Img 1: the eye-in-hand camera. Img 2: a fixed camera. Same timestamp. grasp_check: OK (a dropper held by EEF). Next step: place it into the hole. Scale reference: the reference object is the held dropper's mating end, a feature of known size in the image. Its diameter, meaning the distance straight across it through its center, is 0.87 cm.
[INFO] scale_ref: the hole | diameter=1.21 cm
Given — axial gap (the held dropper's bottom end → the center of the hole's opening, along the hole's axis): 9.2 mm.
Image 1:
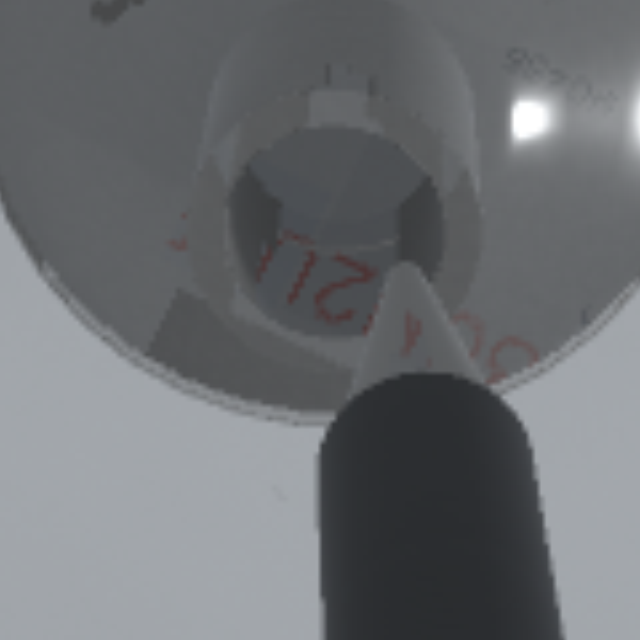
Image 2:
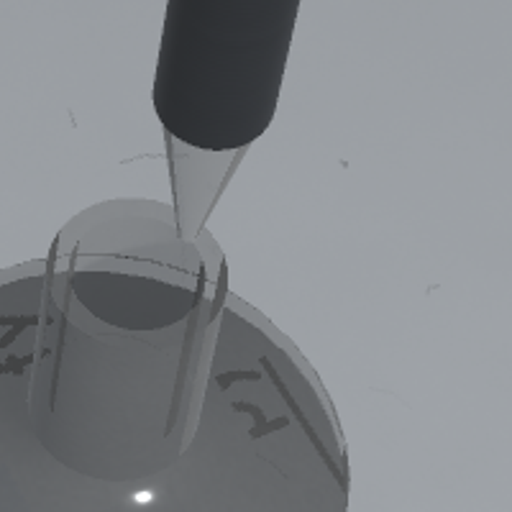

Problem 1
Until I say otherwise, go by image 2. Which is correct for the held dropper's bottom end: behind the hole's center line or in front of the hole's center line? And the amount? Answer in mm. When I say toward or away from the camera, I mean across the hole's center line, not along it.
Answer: In front, 1.2 mm
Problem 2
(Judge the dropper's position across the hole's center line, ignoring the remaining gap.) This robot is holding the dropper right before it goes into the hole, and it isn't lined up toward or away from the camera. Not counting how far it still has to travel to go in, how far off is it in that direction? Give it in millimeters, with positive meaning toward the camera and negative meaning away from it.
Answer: +1.2 mm
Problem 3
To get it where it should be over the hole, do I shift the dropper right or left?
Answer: left
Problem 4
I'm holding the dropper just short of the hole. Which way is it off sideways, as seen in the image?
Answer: Right.
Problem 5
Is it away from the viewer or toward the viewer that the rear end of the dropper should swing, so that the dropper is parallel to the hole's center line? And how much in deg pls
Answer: Away, 5°
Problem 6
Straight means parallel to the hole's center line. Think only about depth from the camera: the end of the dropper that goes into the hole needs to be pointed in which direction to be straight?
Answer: Toward the camera
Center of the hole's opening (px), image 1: (334,233)
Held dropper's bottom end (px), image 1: (405,276)
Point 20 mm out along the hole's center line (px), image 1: (326,355)
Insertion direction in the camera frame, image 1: [0.02, -0.31, 0.95]
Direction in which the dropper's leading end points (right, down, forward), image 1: [-0.02, -0.39, 0.92]
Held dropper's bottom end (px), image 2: (187,233)
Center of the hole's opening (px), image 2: (137,272)
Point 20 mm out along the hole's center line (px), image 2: (160,141)
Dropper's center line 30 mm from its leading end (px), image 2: (223,49)
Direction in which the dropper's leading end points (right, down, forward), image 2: [0.01, 0.47, 0.88]
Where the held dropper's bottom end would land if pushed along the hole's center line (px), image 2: (176,291)
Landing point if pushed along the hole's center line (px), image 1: (404,224)
